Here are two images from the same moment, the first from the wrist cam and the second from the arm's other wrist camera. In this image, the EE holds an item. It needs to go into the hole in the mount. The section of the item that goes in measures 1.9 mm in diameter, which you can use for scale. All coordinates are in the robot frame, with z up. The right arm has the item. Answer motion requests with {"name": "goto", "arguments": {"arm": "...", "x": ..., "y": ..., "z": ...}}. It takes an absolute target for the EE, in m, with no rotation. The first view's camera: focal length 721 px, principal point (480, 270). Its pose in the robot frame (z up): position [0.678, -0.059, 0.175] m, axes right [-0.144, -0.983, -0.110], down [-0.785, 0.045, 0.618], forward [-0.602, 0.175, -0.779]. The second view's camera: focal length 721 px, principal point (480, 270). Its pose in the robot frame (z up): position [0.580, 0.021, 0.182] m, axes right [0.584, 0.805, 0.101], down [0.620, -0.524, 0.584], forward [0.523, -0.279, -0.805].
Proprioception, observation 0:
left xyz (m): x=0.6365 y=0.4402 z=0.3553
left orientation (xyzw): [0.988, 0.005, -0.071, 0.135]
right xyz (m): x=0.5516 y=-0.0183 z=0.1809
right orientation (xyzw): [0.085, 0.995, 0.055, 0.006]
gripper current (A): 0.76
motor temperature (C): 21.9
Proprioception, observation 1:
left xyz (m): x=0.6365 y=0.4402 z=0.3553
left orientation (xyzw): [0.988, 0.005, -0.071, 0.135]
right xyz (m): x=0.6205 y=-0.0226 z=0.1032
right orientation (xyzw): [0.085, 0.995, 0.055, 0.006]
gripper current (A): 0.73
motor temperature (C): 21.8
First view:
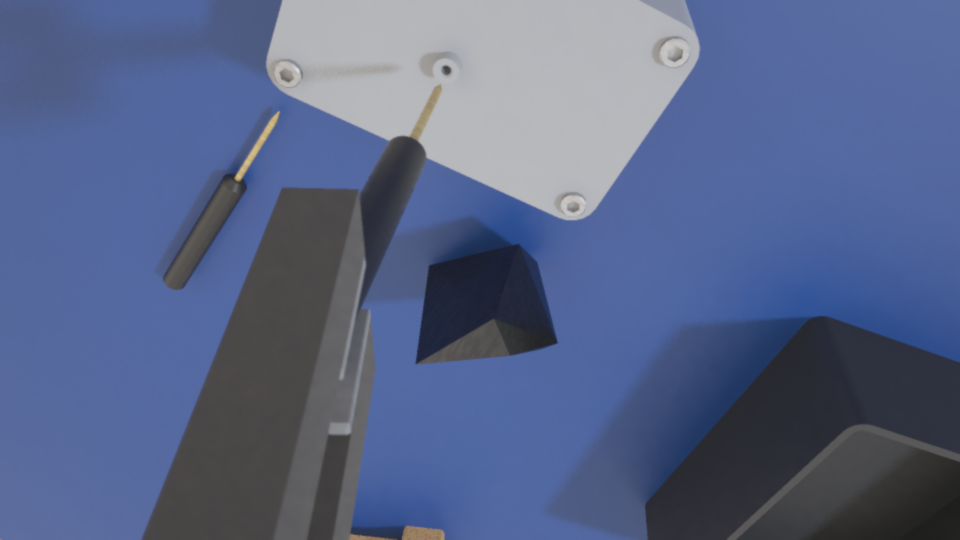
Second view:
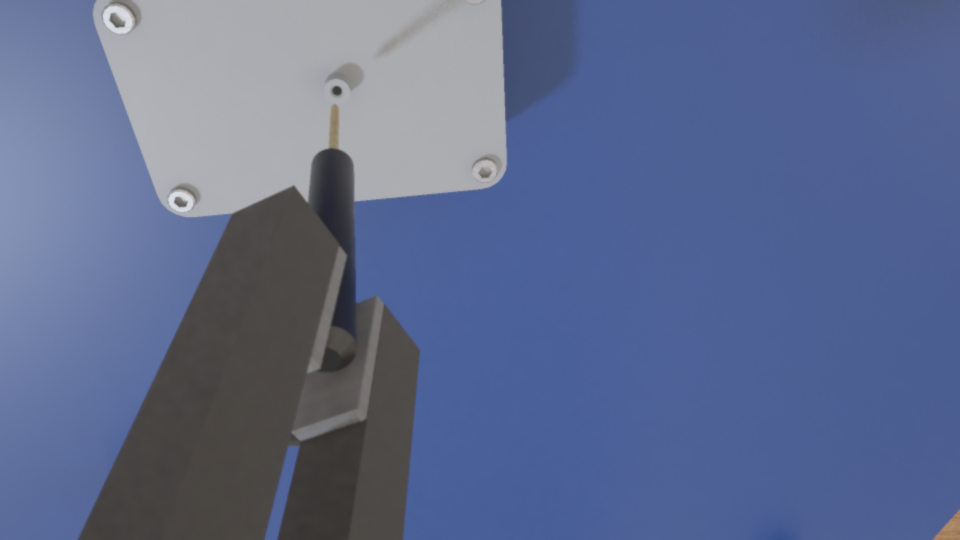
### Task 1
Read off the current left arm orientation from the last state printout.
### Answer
[0.988, 0.005, -0.071, 0.135]

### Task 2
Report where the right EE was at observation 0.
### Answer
x=0.5516 y=-0.0183 z=0.1809

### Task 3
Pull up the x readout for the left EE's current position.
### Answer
0.6365 m

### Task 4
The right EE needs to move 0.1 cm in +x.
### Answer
{"name": "goto", "arguments": {"arm": "right", "x": 0.6215, "y": -0.0226, "z": 0.1032}}
